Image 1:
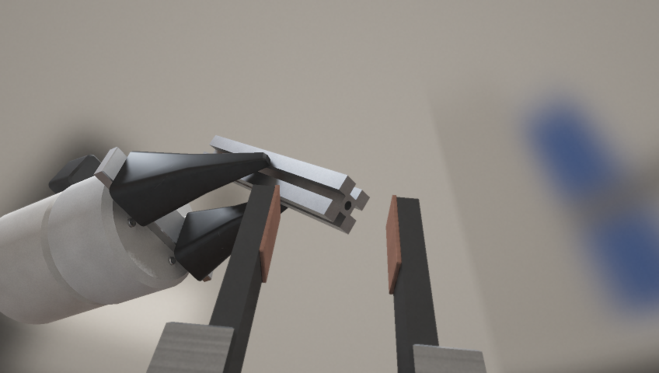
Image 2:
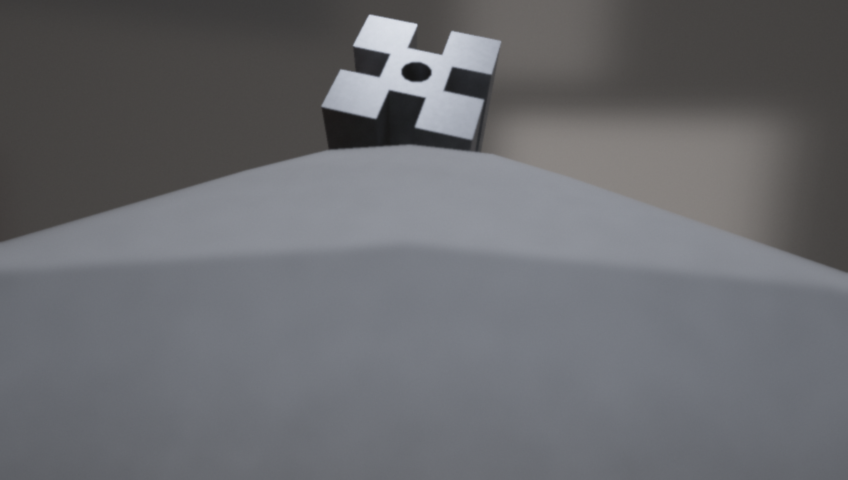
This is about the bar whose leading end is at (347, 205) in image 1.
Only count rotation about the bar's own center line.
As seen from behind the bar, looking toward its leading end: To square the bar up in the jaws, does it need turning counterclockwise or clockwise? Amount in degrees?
15° counterclockwise
